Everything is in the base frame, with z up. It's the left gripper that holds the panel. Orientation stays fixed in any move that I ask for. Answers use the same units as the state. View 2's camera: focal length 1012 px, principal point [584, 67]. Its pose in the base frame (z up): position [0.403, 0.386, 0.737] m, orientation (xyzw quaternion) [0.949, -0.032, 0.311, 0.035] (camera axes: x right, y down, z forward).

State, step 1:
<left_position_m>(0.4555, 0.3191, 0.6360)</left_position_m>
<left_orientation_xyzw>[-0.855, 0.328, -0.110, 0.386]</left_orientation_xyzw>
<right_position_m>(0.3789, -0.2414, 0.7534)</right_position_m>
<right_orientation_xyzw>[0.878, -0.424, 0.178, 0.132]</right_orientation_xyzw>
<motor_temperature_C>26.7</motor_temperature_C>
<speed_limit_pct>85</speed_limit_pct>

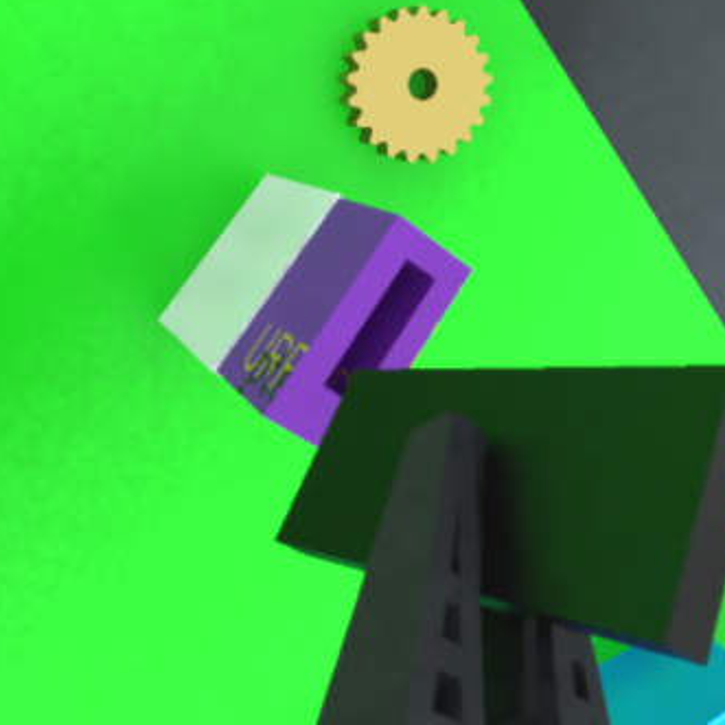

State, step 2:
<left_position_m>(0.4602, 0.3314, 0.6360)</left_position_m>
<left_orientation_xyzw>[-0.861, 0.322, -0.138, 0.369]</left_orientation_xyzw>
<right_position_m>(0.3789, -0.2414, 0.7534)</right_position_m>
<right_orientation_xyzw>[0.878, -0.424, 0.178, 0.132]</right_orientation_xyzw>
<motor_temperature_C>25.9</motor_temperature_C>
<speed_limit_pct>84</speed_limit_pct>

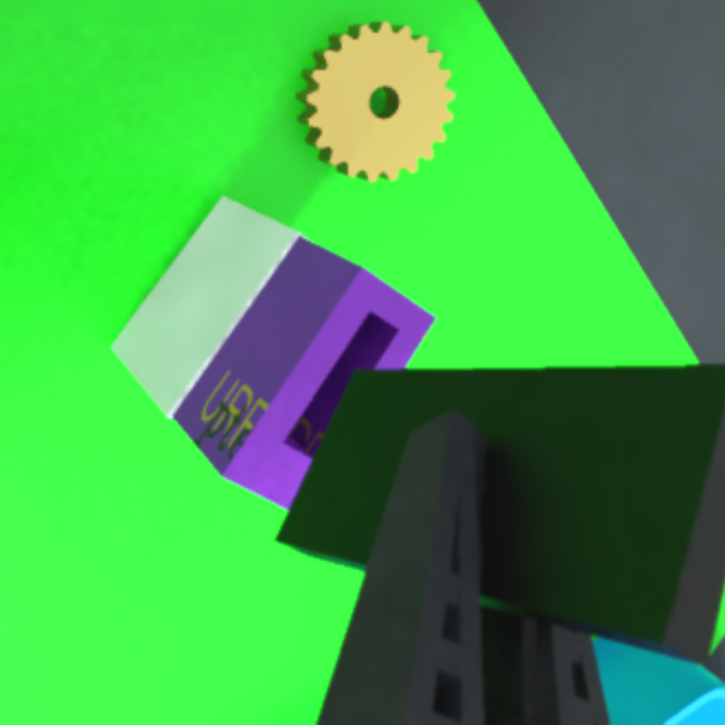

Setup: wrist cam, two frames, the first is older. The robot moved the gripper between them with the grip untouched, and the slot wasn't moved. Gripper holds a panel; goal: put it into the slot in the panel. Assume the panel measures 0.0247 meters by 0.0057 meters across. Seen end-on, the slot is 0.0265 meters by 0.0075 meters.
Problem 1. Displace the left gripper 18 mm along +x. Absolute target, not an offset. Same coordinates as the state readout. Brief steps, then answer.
Now at (0.4602, 0.3314, 0.6360)
Move by (0.0180, 0.0000, 0.0000)
x: 0.4602 + 0.0180 = 0.4782
y: 0.3314 + 0.0000 = 0.3314
z: 0.6360 + 0.0000 = 0.6360
Final answer: (0.4782, 0.3314, 0.6360)
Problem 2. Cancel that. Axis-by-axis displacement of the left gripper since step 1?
(0.0047, 0.0123, 0.0000)
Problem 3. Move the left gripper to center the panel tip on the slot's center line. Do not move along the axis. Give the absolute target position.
(0.4768, 0.3270, 0.6360)
